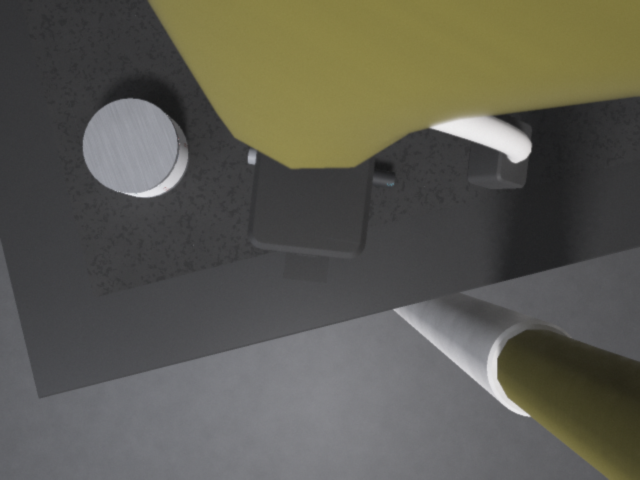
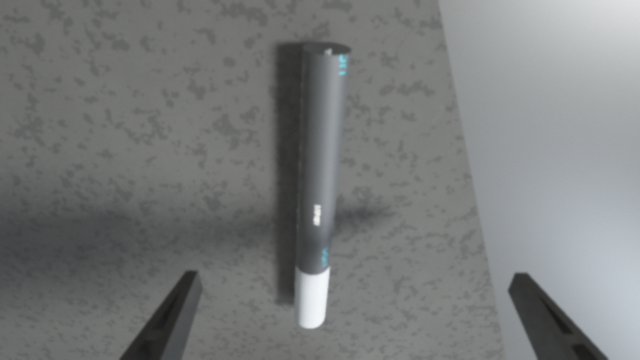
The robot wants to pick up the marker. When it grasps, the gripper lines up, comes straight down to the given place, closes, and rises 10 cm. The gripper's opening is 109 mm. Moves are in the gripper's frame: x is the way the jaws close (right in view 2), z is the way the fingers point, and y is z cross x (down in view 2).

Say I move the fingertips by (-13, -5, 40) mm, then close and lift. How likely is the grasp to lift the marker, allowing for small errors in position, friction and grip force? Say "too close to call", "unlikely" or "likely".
likely

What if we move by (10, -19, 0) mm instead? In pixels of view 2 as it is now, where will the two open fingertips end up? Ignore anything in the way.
(220, 240) and (558, 242)

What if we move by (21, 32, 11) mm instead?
(271, 311) and (530, 313)

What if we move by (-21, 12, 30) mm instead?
(178, 243) and (426, 244)

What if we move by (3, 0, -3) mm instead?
(206, 287) and (523, 289)

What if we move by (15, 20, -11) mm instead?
(243, 340) and (549, 343)
